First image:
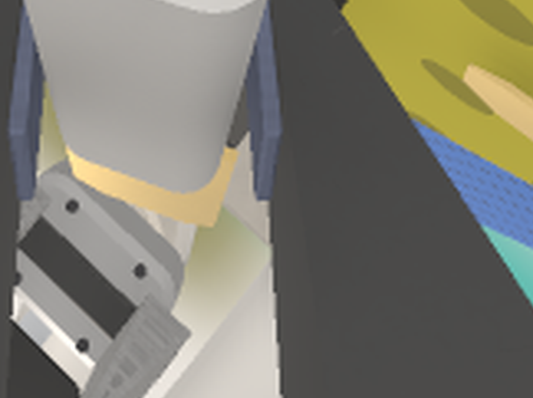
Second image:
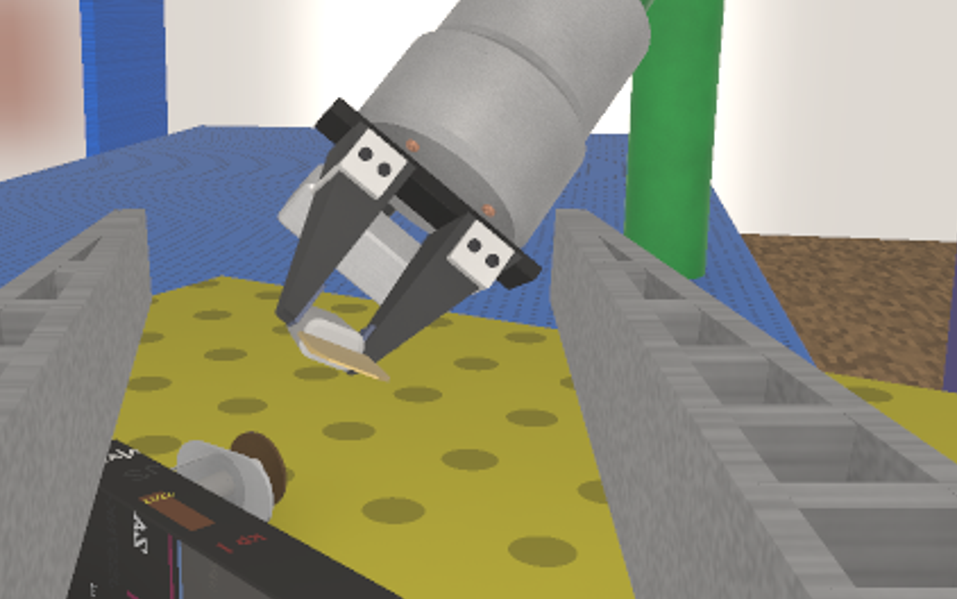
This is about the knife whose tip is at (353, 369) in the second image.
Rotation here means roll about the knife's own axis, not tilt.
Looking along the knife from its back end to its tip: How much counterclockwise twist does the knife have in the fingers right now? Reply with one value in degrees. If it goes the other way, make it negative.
-18.3
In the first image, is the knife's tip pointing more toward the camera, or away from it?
Away
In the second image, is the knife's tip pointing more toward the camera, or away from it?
Toward
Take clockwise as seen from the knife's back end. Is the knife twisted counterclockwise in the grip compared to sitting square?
No
